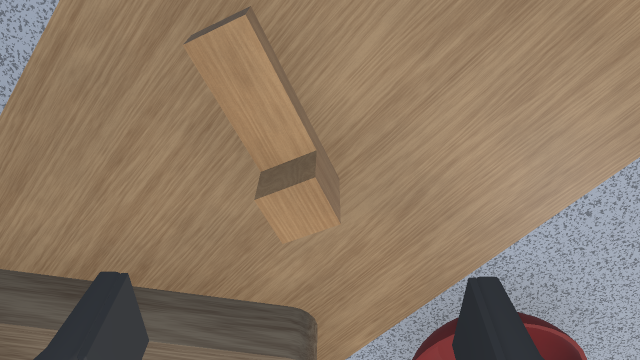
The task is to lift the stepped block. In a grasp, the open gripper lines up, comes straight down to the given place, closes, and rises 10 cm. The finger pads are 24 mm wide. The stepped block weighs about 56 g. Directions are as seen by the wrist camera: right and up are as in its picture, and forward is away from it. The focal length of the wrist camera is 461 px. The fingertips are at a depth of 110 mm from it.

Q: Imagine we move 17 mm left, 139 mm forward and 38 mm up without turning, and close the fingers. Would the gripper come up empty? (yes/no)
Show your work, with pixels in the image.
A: Open fingertips: (208, 166) and (349, 167)
Their height above the table: 22 mm
Way in: clear.
The fingers overlap it by 22 mm from their tips.
Width at the pads: 37 mm
Once gripped, the pads press on it about 10° from head-on.
Weight: about 56 g
Center of mass: (279, 144), 16 mm horizontally from the middle of where it's gripped
The pads can hold that.
Answer: no

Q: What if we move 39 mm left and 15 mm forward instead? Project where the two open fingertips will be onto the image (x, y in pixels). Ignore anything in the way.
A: (18, 292) and (298, 296)

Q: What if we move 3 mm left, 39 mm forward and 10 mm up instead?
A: (178, 244) and (414, 247)

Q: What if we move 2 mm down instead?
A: (140, 317) and (459, 322)

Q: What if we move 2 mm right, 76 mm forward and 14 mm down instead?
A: (218, 289) and (406, 292)

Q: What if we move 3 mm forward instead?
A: (146, 304) and (456, 308)

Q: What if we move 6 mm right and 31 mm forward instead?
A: (199, 279) and (447, 282)

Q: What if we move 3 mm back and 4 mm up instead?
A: (136, 294) and (465, 298)
